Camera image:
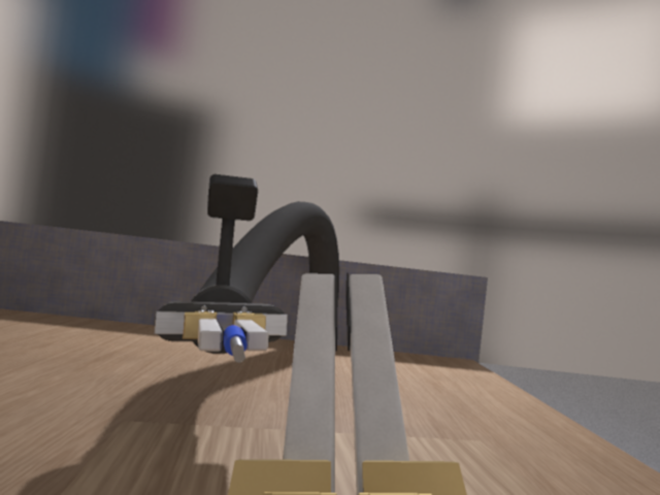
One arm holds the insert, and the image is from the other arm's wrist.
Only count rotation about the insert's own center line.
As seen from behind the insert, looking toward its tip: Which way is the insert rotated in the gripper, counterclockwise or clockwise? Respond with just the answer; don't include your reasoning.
Clockwise

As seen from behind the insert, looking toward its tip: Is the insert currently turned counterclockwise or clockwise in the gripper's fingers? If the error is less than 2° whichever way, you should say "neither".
Clockwise

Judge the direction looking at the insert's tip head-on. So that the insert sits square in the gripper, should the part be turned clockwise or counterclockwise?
Clockwise

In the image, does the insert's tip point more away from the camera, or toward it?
Toward
